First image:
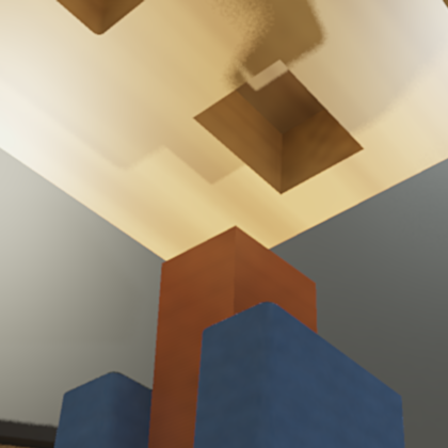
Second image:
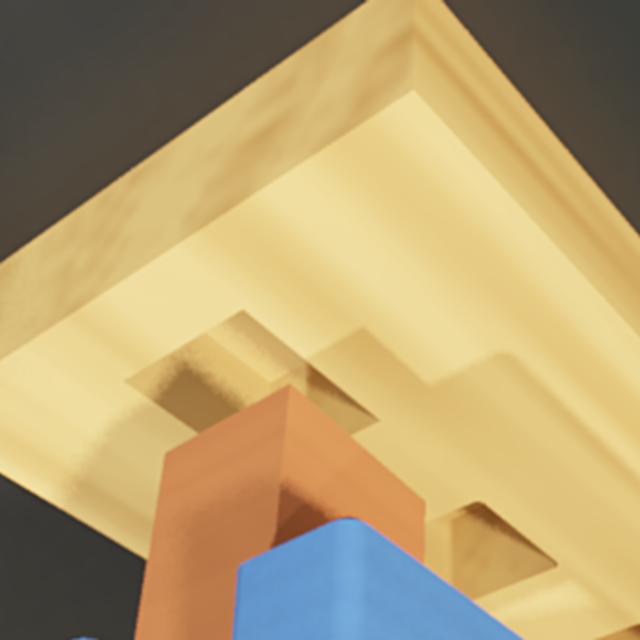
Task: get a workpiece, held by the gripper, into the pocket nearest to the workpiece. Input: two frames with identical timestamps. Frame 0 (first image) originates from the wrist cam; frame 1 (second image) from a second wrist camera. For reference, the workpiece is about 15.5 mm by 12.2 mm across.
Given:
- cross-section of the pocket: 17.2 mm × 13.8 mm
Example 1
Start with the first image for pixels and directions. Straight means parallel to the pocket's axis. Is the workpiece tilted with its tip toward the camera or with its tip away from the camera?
It's tilted 3° with its tip toward the camera.
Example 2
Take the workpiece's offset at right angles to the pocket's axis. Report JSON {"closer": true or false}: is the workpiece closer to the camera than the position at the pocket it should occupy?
{"closer": false}
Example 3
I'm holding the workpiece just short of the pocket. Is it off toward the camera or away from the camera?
It's off away from the camera.
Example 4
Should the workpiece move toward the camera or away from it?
toward
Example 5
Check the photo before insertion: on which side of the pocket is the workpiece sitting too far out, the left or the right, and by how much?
The left, 4.3 mm
